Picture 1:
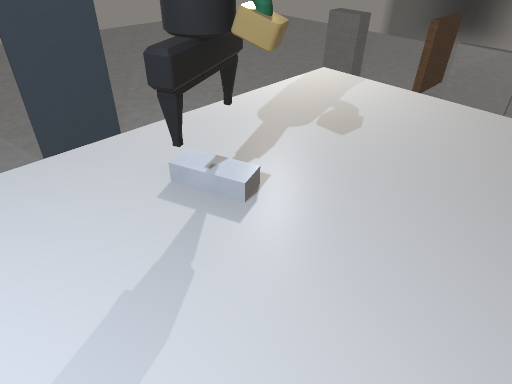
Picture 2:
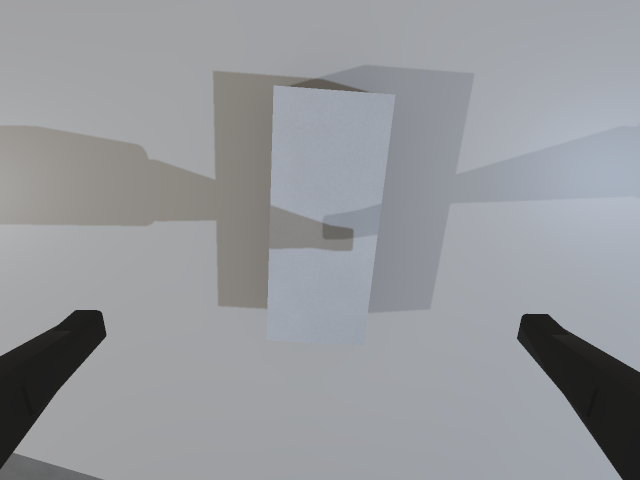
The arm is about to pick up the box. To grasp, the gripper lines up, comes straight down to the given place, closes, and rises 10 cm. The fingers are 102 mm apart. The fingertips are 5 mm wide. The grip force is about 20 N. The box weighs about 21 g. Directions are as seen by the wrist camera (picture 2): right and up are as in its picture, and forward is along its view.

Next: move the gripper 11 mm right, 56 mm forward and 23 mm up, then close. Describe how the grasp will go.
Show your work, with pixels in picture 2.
Open fingertips: (213, 233) and (473, 236)
Their height above the table: 10 mm
Way in: clear.
The fingers overlap it by 14 mm from their tips.
Width at the pads: 38 mm
Once gripped, the pads press on it head-on.
Weight: about 21 g
Center of mass: (323, 220), 6 mm horizontally from the middle of where it's gripped
The pads can hold that.
Answer: It's held firmly, and lifts cleanly.

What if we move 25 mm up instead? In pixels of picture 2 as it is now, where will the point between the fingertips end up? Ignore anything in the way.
(313, 223)

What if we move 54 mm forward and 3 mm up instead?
(315, 287)

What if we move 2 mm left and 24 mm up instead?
(306, 228)

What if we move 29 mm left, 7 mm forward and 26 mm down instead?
(206, 415)
